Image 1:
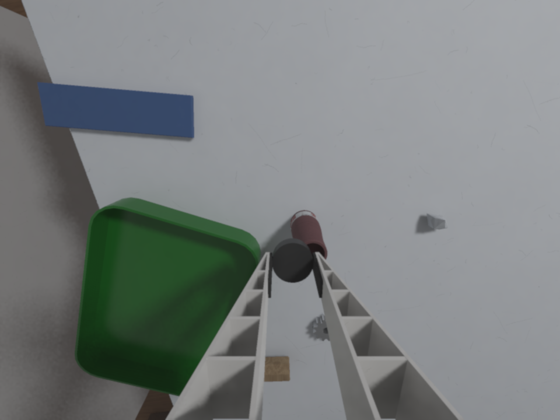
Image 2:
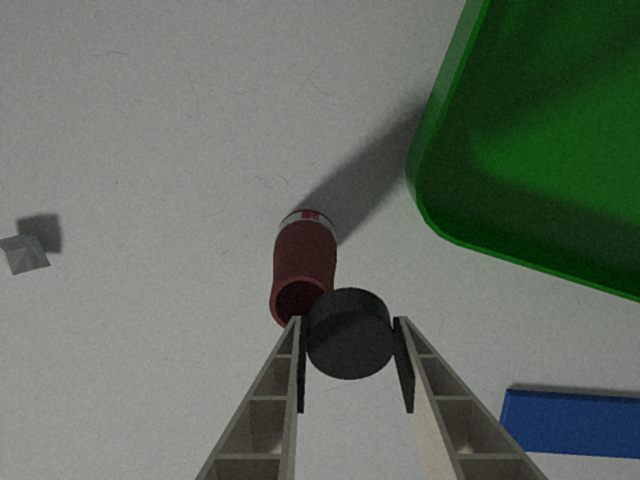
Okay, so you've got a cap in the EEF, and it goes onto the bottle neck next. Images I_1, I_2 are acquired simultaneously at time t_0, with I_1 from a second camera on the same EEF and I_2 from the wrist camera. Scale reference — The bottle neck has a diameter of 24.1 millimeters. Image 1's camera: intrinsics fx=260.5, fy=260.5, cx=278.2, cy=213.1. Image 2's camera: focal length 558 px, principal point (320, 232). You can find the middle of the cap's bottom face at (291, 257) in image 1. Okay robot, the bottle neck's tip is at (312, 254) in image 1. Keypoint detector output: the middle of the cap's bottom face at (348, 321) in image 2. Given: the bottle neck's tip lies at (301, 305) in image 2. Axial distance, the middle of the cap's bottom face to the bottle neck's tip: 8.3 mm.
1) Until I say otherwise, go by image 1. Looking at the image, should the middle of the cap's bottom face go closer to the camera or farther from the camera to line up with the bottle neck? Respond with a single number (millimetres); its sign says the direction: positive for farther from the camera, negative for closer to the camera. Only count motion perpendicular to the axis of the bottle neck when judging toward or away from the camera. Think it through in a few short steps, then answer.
Image 1: leading end at (291, 257), bottle neck at (312, 254)
Image 2: leading end at (348, 321), bottle neck at (301, 305)
Let g be the gap along the axis, d the offset away from image 1's camera, and s the offset to the right in image 1
s ≈ -16.0 mm
In image 1 it looks -1.9 mm out along the axis: 0.47 g + 0.88 d + 0.07 s = -1.9
In image 2 it looks 4.5 mm out along the axis: 0.45 g - 0.86 d + 0.24 s = 4.5
Solving: g = 8.3 mm, d = -5.3 mm
So: 5.3

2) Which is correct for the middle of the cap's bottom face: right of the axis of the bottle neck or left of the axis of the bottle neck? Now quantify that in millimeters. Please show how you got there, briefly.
Leading end at (291, 257), bottle neck at (312, 254)
Gap along the axis ≈ 8.3 mm
Pushed straight on, it lands at (291, 252)
Its miss has a component of 20.3 px left
Scale that way ≈ 1.27 px/mm
Offset = 20.3 / 1.27 = 16.0 mm
So: Left, 16.0 mm

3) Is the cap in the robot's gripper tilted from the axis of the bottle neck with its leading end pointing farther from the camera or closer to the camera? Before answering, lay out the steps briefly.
If it were straight, the cap would be seen about 28° from end-on
It's seen about 18° from end-on
Its back end leans 28 - 18 = 10° closer to the camera, so its leading end points farther from the camera
So: Farther

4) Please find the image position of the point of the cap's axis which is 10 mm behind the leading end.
(292, 261)

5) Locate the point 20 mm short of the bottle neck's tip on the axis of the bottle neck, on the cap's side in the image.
(315, 267)

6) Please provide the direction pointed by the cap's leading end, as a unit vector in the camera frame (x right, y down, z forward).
[0.00, -0.15, 0.99]

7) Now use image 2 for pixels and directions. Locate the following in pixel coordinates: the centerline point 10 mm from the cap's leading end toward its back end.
(349, 339)

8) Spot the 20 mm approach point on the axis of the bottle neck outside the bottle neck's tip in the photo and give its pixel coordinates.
(299, 332)

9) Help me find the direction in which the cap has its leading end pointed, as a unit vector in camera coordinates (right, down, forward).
[0.00, -0.49, 0.87]

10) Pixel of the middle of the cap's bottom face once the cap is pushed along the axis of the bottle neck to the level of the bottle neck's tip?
(347, 310)
